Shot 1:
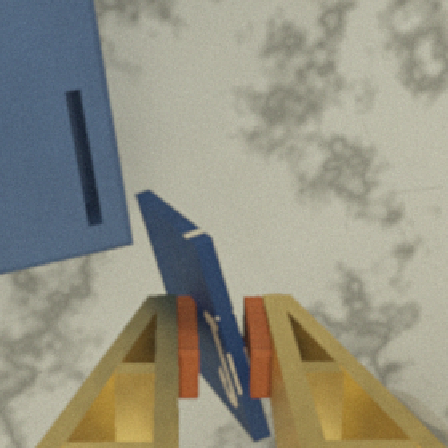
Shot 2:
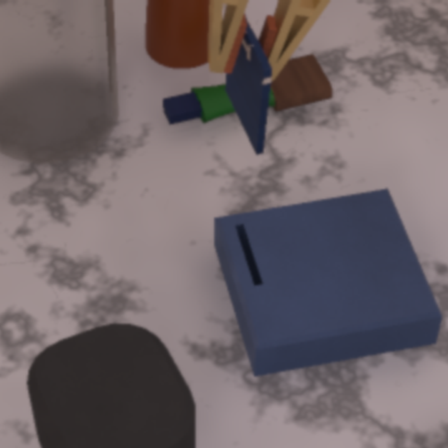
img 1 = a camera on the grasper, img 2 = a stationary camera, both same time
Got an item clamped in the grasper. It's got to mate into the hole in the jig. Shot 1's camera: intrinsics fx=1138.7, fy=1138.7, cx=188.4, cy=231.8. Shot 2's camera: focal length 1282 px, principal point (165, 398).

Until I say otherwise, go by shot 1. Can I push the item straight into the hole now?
Not yet. Swing the item's tail end 6° down in the image, pivoting on its leading end. Roll it 7° clockwise, as seen from its tail end. Move the item 2.2 mm left and 3.5 mm up in the image. Then slide it straight in.
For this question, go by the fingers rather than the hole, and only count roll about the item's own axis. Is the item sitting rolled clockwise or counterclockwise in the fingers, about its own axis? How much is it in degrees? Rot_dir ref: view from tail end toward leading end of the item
17° counterclockwise
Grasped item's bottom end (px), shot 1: (167, 274)
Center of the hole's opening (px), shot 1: (84, 159)
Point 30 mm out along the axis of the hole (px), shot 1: (120, 209)
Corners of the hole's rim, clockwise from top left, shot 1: (64, 91), (80, 88), (103, 223), (88, 226)
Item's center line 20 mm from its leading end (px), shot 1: (205, 313)
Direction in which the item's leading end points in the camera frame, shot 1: [-0.24, -0.20, 0.95]
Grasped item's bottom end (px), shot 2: (244, 121)
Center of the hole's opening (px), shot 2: (248, 254)
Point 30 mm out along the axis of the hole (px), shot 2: (251, 182)
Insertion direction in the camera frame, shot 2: [0.03, 0.58, 0.82]
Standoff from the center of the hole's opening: 49.5 mm
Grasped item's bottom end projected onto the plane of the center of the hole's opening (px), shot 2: (240, 246)
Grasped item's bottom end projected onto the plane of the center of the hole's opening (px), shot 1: (97, 177)
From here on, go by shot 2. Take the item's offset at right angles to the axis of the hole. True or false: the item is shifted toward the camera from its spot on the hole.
False
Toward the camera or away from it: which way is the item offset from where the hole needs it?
Away
